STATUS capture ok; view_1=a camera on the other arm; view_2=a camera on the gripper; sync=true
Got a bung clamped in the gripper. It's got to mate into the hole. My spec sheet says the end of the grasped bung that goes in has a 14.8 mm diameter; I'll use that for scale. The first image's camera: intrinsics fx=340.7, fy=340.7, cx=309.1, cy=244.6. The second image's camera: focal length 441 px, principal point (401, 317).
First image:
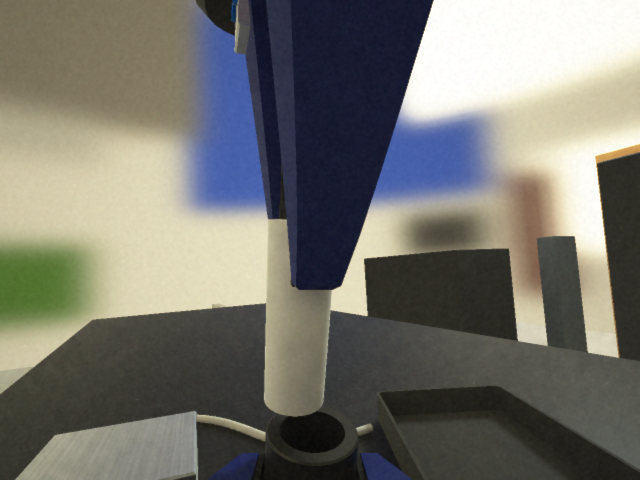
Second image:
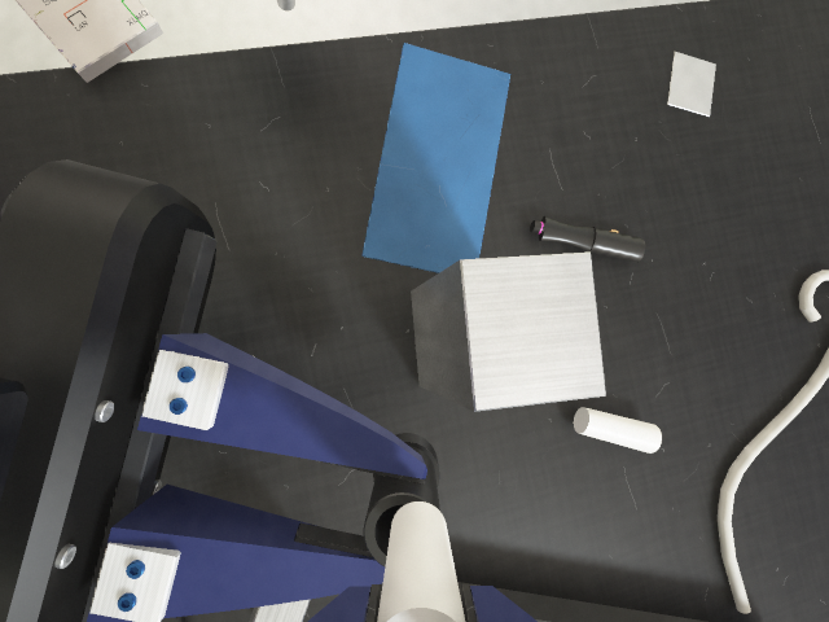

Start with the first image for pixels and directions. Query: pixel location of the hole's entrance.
(312, 429)
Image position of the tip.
(293, 398)
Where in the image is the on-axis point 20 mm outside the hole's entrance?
(316, 346)
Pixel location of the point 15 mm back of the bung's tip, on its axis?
(296, 337)
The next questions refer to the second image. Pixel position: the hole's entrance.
(402, 533)
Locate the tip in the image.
(418, 529)
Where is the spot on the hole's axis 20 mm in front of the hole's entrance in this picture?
(400, 577)
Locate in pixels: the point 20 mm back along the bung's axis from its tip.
(420, 575)
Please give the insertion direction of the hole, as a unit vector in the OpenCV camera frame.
[0.03, 0.00, 1.00]
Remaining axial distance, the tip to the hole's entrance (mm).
5 mm
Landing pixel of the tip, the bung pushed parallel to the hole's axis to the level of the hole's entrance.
(418, 519)
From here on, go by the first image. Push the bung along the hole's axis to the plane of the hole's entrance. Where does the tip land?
(292, 420)
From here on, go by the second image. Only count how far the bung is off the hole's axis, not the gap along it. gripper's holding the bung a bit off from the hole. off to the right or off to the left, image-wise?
to the right
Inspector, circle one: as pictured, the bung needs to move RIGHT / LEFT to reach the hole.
Left
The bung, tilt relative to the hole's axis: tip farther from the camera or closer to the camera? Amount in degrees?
0 deg
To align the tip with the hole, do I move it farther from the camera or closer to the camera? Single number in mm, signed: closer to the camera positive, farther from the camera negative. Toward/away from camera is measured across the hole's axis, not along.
-4
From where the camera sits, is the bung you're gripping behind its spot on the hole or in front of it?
In front
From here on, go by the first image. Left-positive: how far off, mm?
5 mm
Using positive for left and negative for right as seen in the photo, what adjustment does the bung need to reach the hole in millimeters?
-5 mm
